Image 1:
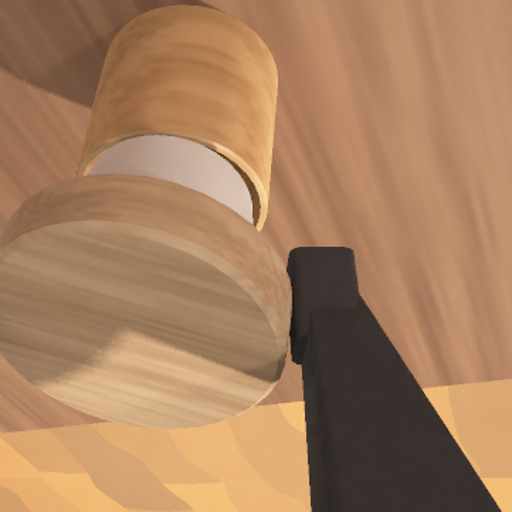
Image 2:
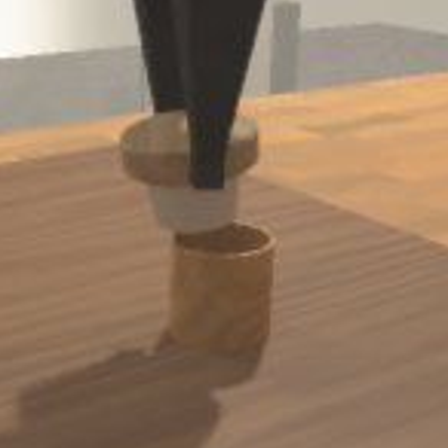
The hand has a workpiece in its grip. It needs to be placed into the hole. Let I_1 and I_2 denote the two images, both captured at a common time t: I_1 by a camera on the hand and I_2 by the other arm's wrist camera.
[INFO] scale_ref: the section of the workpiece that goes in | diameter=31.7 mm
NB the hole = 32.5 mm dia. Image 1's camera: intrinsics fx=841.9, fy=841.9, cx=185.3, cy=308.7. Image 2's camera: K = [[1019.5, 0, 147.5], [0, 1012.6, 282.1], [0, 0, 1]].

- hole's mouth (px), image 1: (169, 204)
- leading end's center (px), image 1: (169, 204)
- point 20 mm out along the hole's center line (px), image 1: (154, 294)
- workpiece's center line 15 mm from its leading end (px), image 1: (150, 268)
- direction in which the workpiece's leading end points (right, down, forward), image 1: [0.18, -0.74, 0.65]
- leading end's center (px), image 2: (195, 215)
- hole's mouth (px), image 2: (222, 237)
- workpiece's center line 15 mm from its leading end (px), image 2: (191, 173)
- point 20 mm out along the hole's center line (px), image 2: (224, 180)
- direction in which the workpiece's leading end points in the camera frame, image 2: [0.10, 0.89, 0.45]
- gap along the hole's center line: 8 mm
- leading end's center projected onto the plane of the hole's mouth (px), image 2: (195, 237)
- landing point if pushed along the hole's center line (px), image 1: (175, 169)

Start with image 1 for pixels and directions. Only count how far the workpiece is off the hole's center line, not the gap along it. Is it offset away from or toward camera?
Toward

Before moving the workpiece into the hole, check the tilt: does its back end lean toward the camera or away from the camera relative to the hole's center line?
toward

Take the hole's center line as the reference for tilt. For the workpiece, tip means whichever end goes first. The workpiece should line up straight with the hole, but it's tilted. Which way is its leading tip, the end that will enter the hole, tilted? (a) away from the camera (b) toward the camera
a

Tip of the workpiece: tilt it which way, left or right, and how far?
4° to the left

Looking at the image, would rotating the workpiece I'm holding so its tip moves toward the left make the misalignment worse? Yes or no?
No

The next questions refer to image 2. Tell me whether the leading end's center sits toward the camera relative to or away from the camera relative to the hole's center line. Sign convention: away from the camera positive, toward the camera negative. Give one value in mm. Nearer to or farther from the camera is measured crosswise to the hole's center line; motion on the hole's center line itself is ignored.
-1

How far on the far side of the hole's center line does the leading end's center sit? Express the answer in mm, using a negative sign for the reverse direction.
-1

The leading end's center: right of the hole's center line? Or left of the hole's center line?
left

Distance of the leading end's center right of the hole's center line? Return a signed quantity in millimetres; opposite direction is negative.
-9
